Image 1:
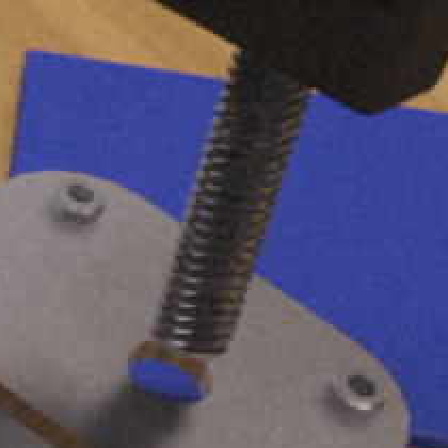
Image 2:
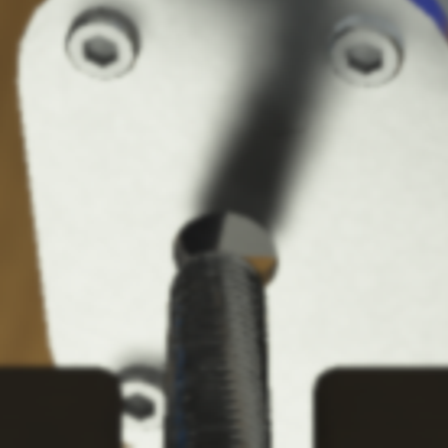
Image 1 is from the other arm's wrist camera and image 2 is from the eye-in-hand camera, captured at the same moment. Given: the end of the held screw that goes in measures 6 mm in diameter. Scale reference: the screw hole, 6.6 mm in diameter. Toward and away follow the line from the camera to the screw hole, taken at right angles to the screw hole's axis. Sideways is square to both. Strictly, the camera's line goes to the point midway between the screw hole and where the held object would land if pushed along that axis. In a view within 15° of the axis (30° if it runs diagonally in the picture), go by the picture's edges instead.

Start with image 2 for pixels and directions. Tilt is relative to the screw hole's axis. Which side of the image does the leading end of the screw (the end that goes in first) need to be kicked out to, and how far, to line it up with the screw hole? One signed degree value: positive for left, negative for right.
-6°
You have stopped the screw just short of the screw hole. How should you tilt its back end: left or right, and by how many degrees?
Left, 6°
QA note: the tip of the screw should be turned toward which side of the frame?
Right
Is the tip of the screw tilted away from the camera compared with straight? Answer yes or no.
yes
